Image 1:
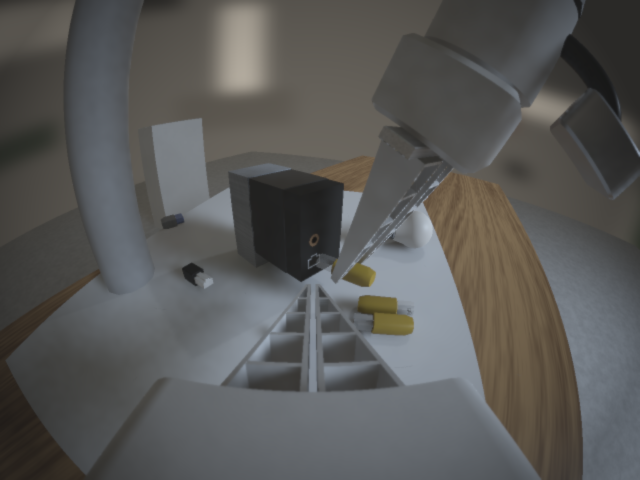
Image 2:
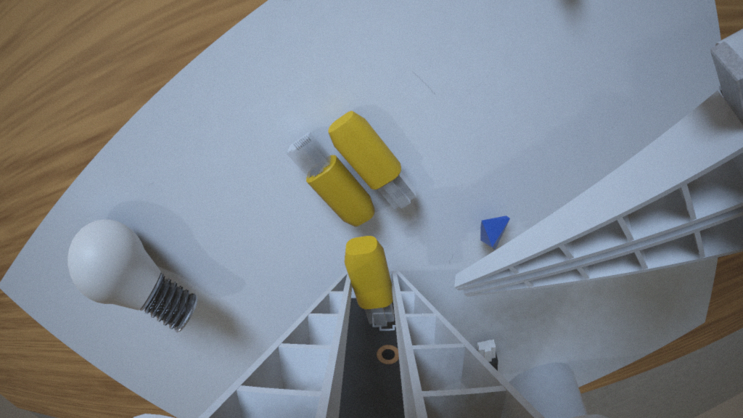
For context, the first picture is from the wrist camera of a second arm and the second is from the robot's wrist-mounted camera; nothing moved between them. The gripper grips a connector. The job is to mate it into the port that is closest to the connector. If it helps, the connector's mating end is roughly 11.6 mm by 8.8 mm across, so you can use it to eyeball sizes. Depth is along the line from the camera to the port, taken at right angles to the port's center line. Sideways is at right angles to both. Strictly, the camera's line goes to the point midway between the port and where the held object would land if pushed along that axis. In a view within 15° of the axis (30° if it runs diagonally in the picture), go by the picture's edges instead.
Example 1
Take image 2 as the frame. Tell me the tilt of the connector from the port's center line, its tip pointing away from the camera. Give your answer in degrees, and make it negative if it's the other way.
1

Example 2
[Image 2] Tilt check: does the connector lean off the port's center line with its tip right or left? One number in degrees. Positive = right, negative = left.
11

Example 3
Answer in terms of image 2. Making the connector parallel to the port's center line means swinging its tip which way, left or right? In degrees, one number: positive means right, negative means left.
-11

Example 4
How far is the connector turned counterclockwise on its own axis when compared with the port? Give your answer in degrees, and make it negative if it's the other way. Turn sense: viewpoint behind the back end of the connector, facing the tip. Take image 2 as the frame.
-1

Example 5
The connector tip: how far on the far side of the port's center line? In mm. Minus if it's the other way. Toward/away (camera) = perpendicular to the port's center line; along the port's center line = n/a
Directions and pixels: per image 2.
-2.7

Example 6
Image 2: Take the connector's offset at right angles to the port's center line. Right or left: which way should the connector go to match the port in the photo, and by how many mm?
Right, 2.3 mm

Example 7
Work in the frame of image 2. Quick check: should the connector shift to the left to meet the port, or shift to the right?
It should shift to the right.
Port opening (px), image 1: x=313, y=261
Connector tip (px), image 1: x=320, y=260
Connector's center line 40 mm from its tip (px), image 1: x=364, y=276
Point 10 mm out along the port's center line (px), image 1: x=322, y=266
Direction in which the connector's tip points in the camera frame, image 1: [-0.82, -0.28, 0.49]
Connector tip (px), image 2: x=381, y=317
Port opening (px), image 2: x=386, y=319
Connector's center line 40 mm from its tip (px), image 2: x=364, y=258
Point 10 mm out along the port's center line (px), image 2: x=387, y=306
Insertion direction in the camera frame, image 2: [0.00, 0.81, 0.58]
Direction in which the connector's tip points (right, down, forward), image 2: [0.19, 0.79, 0.58]
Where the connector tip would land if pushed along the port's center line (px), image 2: x=381, y=323
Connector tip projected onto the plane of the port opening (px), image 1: x=316, y=257
